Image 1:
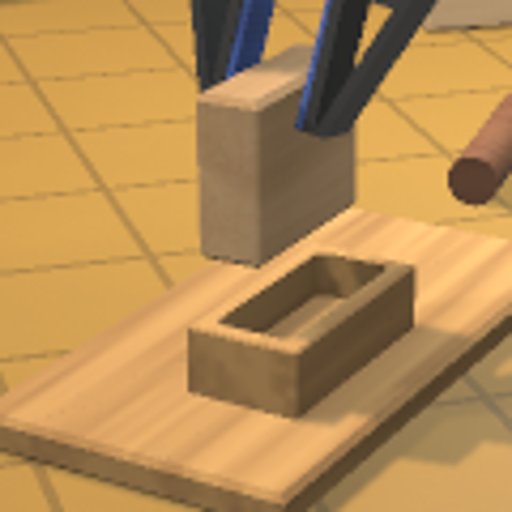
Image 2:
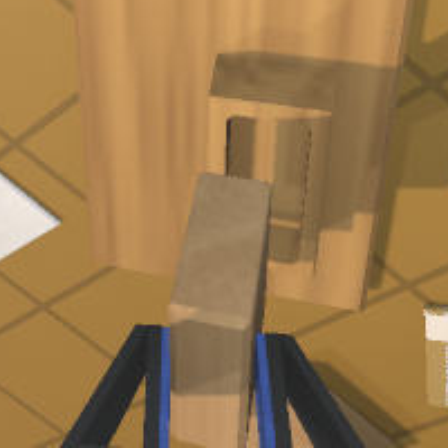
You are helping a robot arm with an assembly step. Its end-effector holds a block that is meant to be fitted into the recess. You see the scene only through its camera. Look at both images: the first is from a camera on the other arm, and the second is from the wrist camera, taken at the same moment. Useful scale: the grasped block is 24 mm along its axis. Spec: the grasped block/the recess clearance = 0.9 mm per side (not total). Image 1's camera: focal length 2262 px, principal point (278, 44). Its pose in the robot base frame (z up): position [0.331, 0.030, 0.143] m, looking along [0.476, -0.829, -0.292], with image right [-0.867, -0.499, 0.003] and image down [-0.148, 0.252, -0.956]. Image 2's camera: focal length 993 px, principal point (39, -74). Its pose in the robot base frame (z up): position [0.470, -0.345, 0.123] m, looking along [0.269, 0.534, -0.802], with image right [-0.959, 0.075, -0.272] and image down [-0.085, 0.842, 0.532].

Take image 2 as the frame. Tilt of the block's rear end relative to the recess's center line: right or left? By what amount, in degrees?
1 degree left
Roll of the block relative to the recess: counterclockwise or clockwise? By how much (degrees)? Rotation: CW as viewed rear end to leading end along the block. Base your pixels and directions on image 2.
0 degrees
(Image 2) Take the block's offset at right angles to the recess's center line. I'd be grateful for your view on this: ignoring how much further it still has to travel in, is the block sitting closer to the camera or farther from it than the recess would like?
farther
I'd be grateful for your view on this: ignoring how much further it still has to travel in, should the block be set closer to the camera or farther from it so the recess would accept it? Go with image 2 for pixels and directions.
closer
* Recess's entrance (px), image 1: (305, 294)
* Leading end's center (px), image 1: (280, 232)
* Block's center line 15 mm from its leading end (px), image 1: (278, 131)
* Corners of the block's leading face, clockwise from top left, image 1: (206, 258), (300, 198), (350, 207), (259, 269)
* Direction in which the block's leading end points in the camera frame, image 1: [0.02, 0.96, 0.28]
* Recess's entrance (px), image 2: (264, 193)
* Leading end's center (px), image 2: (233, 240)
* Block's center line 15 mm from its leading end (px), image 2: (218, 328)
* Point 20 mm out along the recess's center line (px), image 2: (250, 304)
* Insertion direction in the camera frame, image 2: [0.27, -0.53, 0.80]
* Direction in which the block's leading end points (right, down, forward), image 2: [0.30, -0.53, 0.79]
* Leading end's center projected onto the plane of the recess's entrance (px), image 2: (240, 194)
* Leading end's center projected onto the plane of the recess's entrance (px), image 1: (280, 291)
